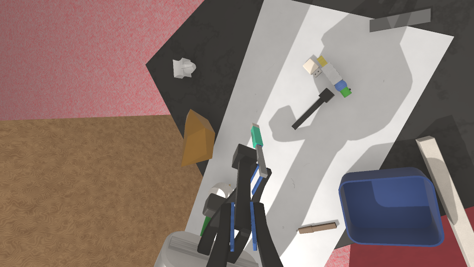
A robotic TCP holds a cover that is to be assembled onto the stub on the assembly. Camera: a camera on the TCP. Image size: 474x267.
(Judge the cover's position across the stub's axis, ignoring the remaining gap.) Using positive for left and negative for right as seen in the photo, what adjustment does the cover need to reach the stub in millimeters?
-14.3 mm

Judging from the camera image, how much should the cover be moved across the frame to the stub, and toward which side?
14.3 mm toward the right

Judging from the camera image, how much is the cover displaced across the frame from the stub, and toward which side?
14.3 mm toward the left

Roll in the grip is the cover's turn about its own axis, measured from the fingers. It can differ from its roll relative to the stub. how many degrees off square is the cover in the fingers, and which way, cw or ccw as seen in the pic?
23.7° cw

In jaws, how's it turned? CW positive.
+23.7°

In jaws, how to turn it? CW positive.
-23.7°

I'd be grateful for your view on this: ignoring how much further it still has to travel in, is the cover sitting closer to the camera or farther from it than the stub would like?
closer

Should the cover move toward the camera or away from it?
away

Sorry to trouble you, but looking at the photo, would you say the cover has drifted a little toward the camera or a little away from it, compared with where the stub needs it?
toward

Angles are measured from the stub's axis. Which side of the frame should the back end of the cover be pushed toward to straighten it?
Right

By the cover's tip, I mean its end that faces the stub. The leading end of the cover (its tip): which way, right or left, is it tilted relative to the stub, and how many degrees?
Right, 2.8°

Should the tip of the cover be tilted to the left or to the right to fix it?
The tip should be tilted to the left.
